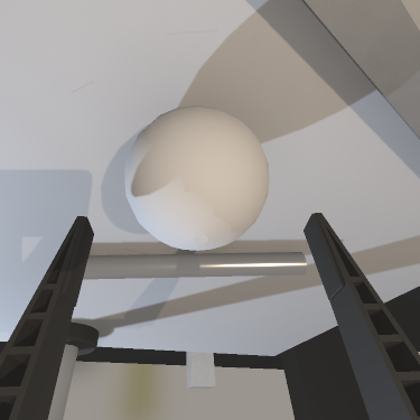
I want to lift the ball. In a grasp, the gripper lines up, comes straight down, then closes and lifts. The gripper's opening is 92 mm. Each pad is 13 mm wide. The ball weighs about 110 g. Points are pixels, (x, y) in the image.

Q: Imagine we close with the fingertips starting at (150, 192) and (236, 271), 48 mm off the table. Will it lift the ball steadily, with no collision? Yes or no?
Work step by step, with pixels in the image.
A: Way in: a finger hits the ball at (158, 215).
Answer: No
